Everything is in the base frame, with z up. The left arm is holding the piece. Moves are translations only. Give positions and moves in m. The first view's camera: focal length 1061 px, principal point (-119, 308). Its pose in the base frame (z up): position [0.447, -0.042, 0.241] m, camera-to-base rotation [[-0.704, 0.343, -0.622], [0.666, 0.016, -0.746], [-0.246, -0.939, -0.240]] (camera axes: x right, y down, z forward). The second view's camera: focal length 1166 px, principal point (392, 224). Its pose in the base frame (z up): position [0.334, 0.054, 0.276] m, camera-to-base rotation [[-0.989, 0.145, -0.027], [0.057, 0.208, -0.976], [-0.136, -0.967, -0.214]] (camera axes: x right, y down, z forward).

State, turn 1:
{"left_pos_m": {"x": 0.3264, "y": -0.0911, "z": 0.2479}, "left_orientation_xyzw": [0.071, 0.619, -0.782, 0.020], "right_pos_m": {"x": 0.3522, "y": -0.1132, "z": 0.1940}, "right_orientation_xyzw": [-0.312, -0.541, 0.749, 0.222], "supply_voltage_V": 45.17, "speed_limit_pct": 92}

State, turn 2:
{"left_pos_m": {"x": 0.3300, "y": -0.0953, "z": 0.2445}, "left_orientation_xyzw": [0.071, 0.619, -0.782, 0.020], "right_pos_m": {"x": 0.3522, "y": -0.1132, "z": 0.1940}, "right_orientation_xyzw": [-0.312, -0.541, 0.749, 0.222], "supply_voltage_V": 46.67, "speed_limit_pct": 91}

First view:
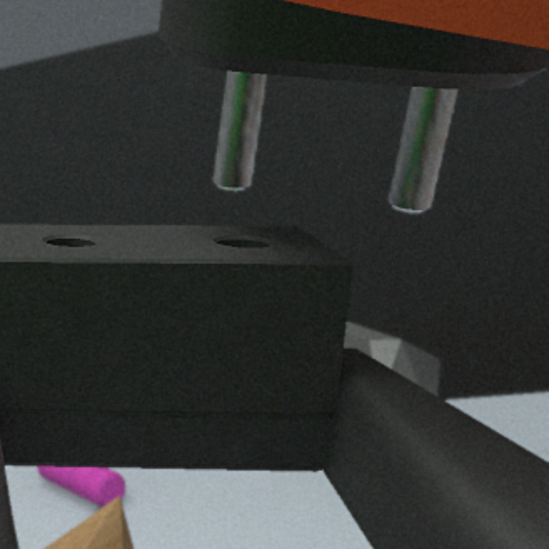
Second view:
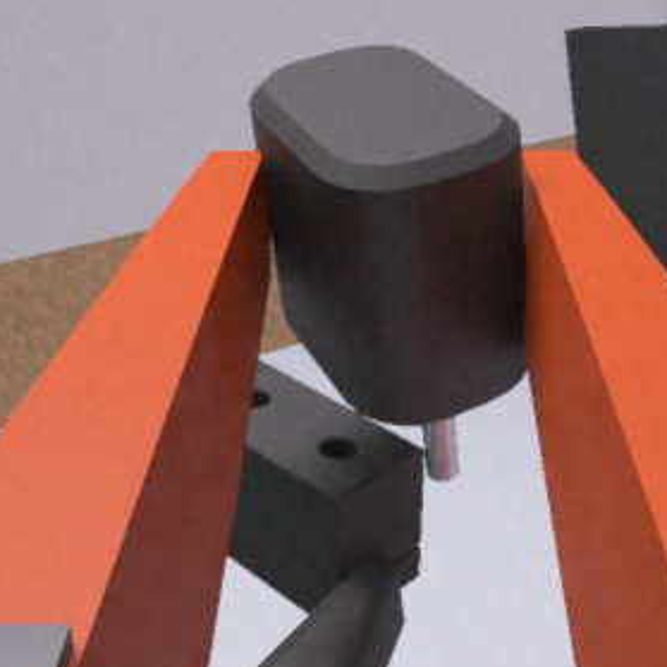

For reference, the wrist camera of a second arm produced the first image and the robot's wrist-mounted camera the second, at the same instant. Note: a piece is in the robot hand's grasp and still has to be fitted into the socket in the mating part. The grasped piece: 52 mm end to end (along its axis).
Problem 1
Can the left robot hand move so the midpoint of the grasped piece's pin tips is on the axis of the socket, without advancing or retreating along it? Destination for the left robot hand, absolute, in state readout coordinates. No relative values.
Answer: {"x": 0.3462, "y": -0.1052, "z": 0.2489}

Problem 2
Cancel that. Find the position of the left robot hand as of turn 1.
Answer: {"x": 0.3264, "y": -0.0911, "z": 0.2479}

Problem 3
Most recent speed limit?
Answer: 91%
